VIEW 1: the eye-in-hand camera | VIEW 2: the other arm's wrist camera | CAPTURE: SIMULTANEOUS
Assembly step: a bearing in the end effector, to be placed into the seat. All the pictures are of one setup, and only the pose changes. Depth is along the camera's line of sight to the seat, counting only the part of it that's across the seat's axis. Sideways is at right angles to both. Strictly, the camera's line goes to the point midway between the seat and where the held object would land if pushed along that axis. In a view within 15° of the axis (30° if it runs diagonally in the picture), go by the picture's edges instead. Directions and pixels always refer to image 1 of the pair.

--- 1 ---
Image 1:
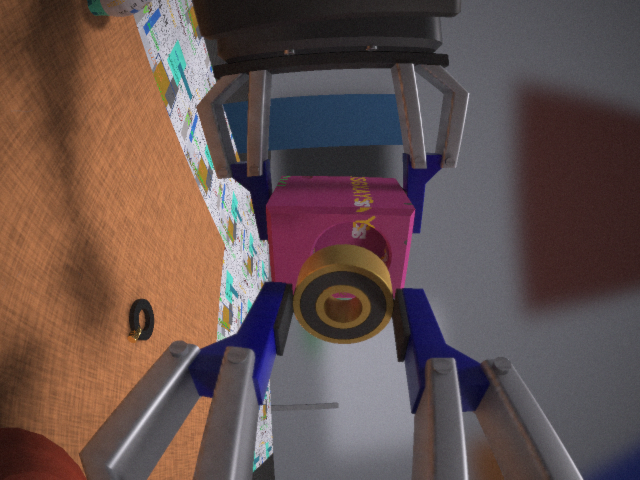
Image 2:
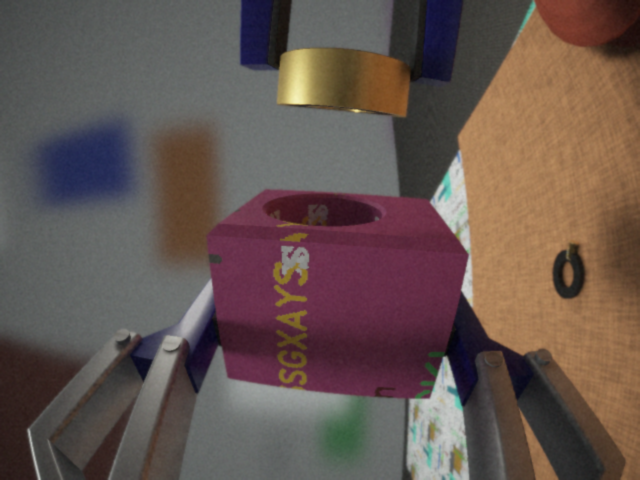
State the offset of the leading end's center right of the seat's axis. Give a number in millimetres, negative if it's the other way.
-3
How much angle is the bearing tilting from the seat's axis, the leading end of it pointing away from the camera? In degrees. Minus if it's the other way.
0
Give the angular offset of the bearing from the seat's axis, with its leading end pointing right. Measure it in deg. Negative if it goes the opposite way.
3
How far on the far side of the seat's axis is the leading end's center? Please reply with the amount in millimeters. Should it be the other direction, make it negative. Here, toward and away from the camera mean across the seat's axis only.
-5
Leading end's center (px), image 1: (344, 285)
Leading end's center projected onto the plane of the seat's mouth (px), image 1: (342, 249)
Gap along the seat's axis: 27 mm

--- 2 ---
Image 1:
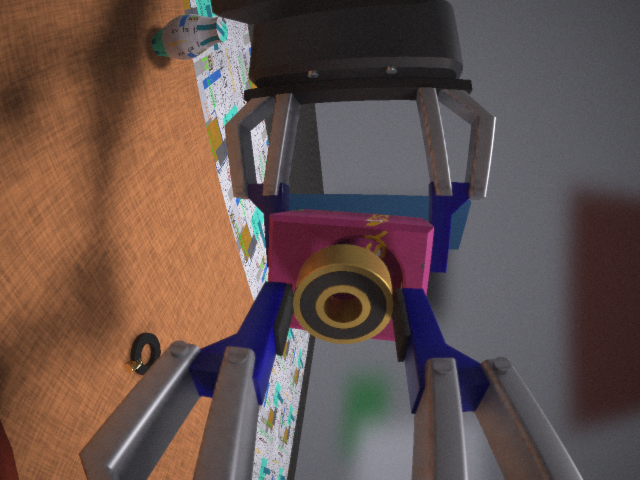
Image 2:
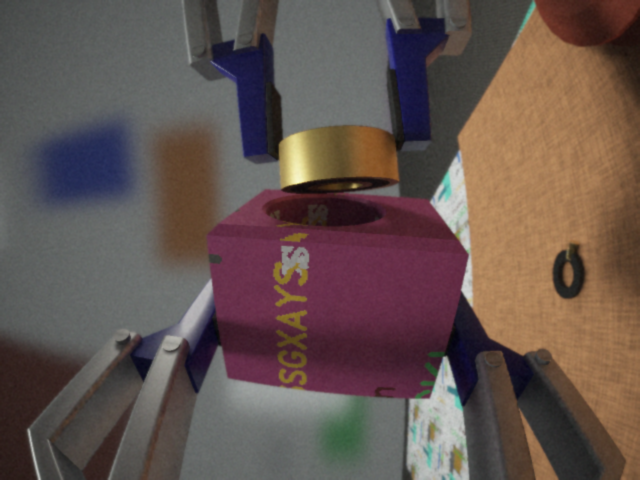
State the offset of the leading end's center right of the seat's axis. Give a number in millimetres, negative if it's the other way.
-4
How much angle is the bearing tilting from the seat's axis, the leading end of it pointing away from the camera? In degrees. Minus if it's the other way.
-14
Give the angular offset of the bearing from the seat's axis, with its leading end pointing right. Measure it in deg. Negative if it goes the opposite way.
-14
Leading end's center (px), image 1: (344, 285)
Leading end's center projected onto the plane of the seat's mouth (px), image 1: (346, 281)
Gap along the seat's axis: 6 mm

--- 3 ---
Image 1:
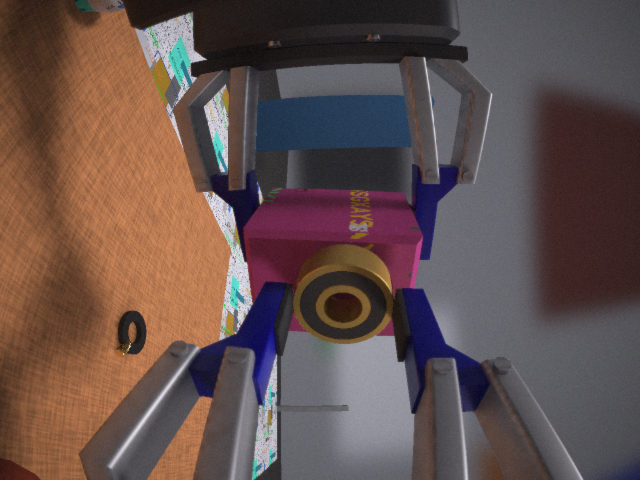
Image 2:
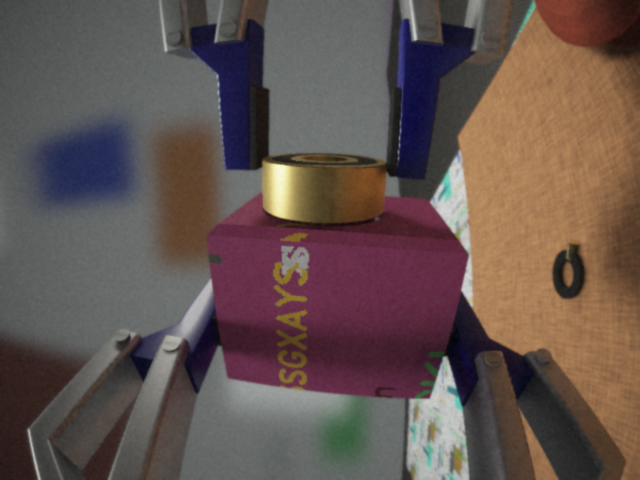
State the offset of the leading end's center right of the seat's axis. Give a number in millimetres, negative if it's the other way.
0
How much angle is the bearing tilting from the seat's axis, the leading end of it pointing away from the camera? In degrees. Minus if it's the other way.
0
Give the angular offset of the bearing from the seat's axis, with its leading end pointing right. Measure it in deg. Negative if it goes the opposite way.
0
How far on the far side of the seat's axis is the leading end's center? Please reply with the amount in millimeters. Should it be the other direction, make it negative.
-4
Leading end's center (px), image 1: (344, 285)
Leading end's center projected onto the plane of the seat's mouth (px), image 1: (344, 283)
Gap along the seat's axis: 2 mm

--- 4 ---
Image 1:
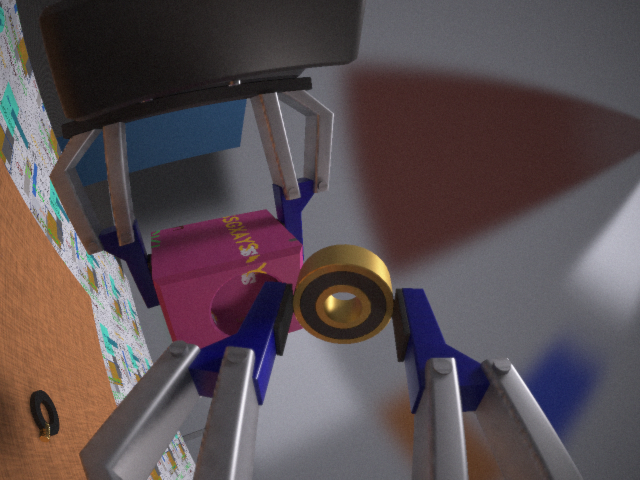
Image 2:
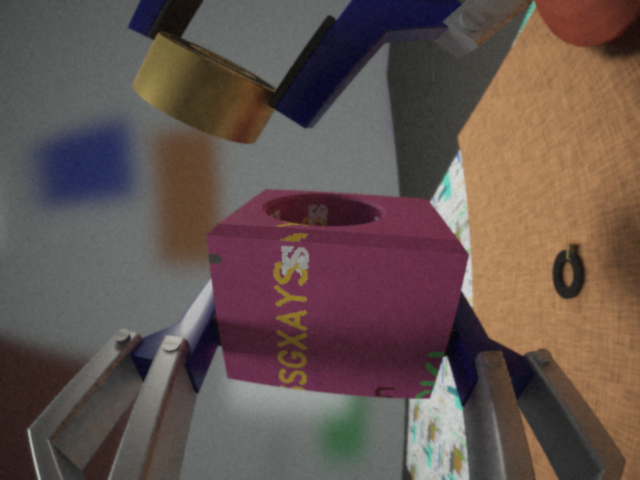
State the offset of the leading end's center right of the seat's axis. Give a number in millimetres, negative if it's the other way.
33
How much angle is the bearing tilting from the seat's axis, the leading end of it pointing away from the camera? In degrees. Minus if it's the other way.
15
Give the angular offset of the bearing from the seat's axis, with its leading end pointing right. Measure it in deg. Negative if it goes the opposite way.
29
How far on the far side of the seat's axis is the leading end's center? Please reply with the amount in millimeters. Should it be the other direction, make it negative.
-5
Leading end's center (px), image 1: (344, 285)
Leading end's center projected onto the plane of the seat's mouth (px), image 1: (310, 252)
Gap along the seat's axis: 27 mm

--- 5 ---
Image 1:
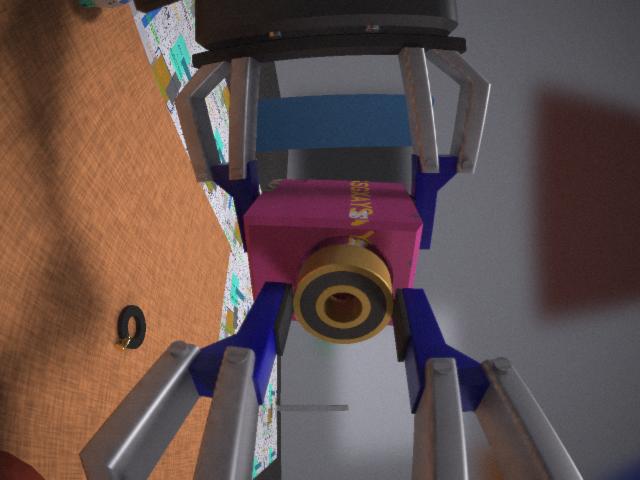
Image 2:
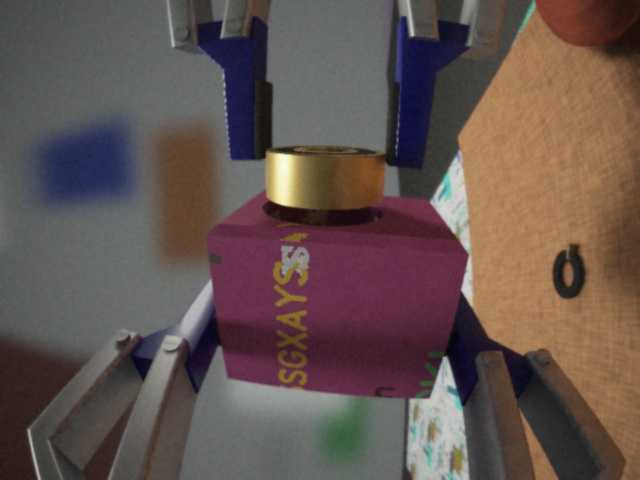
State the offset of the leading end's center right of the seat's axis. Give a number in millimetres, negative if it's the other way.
0
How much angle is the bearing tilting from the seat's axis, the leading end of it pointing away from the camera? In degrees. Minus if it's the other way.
0
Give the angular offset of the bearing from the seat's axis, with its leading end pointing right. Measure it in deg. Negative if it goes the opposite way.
0
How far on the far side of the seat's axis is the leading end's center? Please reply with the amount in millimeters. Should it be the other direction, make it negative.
0
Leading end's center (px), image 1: (344, 285)
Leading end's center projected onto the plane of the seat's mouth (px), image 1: (344, 280)
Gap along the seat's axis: 4 mm
